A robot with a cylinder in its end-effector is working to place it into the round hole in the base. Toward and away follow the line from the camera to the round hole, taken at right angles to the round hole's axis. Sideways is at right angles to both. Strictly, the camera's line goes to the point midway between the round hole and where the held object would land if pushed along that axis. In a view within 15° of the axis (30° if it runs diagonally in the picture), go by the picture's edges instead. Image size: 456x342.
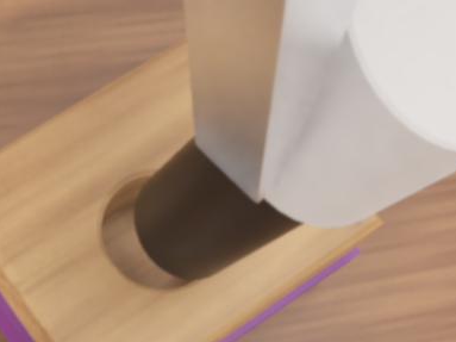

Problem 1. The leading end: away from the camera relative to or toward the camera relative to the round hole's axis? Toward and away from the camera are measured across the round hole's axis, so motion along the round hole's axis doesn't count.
Toward
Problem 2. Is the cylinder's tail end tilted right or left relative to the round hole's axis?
Right
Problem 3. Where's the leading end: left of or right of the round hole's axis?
Right
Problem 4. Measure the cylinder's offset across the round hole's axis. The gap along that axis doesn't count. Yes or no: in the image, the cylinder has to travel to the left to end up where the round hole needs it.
Yes
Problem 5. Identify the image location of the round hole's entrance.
(161, 230)
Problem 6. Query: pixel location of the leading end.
(183, 226)
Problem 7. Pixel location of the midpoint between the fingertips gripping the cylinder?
(322, 99)
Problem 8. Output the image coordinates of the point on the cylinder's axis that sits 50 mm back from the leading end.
(333, 115)
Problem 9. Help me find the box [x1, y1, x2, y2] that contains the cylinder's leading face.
[139, 180, 225, 272]
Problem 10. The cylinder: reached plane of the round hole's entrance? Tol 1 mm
No
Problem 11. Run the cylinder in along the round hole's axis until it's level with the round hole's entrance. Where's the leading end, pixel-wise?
(172, 243)
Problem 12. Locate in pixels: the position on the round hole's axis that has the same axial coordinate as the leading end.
(171, 211)
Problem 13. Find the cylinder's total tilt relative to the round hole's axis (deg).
13°
